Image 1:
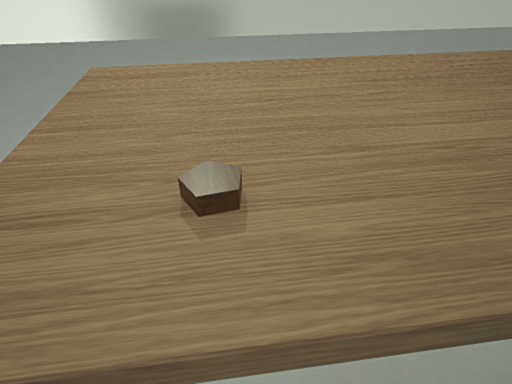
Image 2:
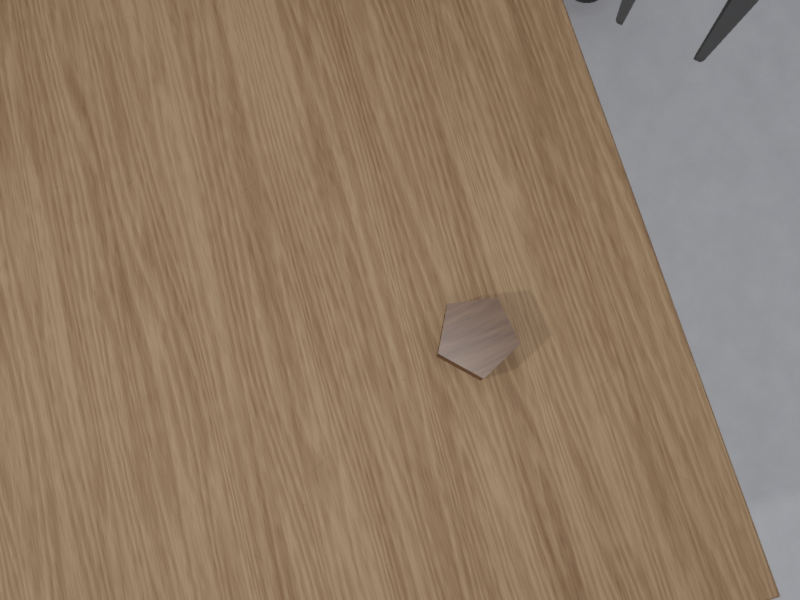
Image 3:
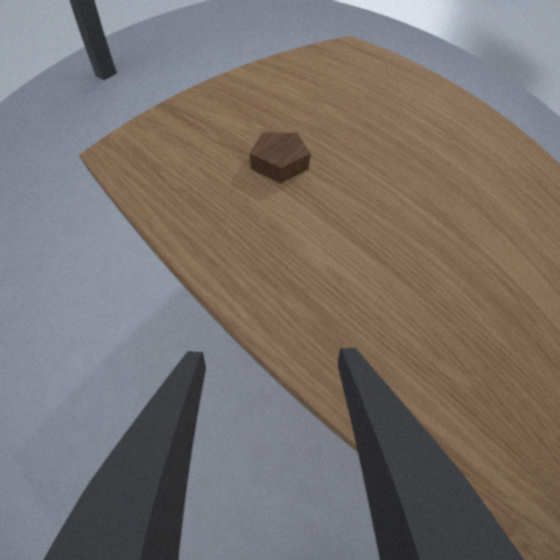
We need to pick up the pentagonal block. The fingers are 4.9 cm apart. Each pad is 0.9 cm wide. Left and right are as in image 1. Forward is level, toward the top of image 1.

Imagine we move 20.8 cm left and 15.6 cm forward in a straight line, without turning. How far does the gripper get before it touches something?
All the way
